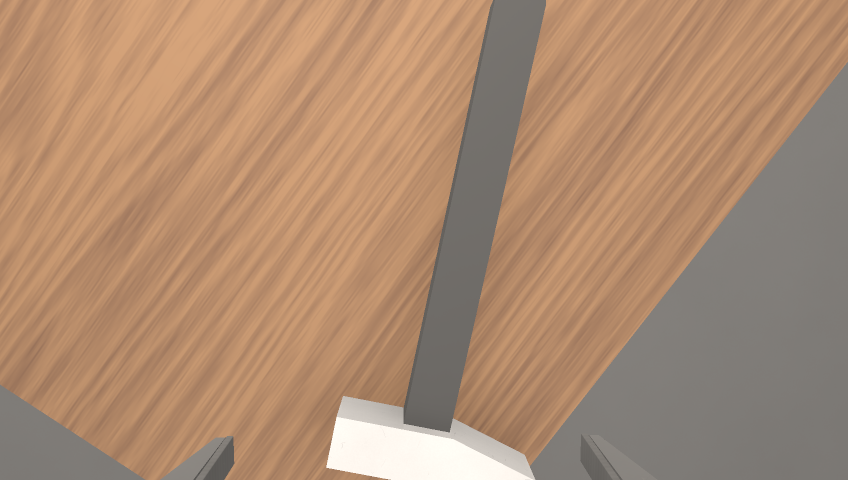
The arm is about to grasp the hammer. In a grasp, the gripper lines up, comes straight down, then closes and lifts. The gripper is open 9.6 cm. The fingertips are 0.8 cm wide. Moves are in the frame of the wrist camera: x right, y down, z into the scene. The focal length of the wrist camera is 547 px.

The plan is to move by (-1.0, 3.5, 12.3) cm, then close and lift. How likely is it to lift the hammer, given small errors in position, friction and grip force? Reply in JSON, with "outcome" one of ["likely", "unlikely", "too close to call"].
{"outcome": "too close to call"}

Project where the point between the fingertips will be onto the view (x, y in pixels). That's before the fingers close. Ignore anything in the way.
(396, 424)

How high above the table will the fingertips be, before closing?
1.9 cm
